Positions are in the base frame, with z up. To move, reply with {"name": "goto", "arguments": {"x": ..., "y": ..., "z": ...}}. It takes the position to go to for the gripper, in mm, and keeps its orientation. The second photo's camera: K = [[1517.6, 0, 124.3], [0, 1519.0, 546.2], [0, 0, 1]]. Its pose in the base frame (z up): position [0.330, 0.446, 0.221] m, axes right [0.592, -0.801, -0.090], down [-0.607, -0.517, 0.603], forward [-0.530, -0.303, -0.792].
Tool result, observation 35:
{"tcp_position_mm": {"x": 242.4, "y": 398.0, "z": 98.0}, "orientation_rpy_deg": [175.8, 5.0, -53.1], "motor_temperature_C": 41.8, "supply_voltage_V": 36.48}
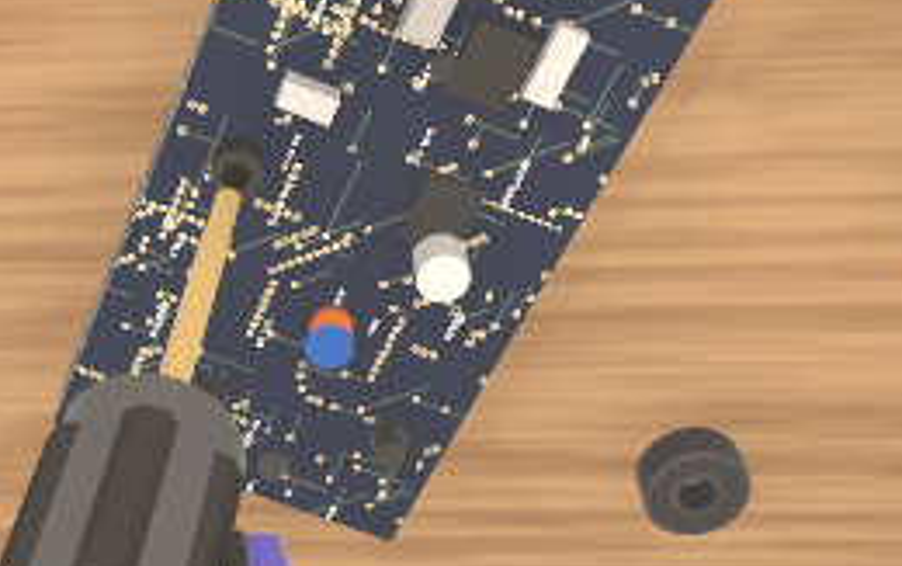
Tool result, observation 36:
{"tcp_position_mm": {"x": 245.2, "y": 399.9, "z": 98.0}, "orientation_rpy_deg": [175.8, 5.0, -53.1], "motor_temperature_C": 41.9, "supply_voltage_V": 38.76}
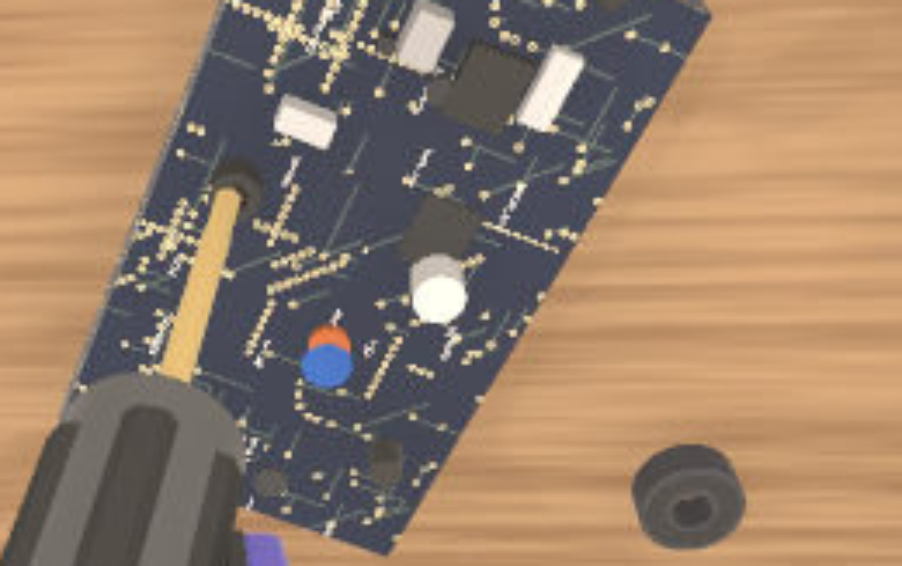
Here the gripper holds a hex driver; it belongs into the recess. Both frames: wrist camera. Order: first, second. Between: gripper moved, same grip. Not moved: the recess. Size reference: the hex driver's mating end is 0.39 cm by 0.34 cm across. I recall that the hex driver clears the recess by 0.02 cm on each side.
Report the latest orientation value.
[175.8, 5.0, -53.1]
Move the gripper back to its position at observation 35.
{"name": "goto", "arguments": {"x": 242.4, "y": 398.0, "z": 98.0}}
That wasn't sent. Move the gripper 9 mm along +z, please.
{"name": "goto", "arguments": {"x": 245.2, "y": 399.9, "z": 107.0}}
